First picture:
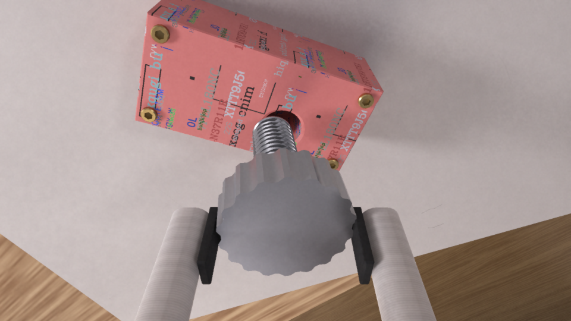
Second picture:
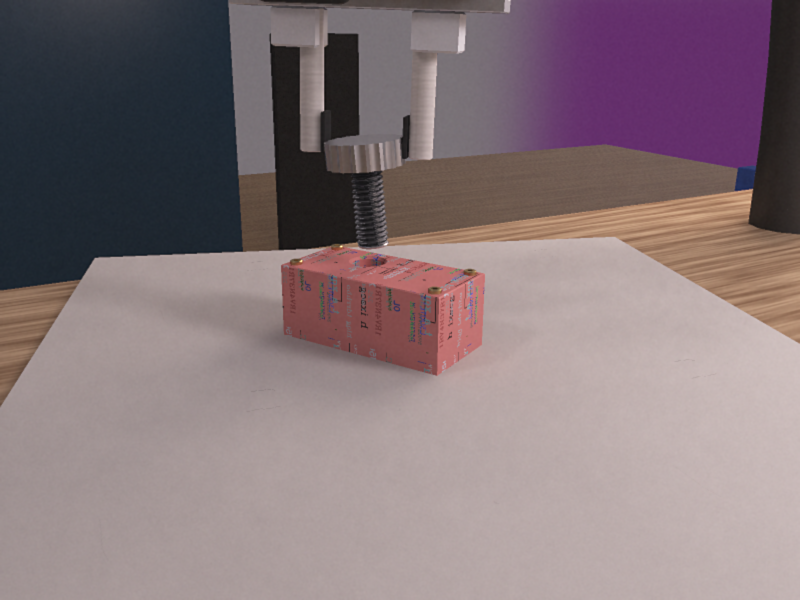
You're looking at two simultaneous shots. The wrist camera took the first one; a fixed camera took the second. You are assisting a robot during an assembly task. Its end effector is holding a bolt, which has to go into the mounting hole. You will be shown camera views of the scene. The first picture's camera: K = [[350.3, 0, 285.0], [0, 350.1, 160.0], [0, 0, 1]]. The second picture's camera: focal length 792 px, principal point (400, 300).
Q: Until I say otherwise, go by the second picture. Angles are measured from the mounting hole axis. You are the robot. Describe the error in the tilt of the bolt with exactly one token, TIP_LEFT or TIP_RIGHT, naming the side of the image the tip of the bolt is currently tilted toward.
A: TIP_RIGHT

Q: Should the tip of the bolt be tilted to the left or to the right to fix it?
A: The tip should be tilted to the left.

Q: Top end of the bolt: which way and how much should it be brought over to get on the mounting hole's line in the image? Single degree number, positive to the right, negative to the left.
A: 5°

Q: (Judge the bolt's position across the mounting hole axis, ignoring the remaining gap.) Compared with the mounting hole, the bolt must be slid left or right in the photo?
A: Left

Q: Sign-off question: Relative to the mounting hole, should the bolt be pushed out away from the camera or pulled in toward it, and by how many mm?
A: Out away from the camera, 5.4 mm

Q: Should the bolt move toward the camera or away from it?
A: away

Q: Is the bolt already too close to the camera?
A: Yes
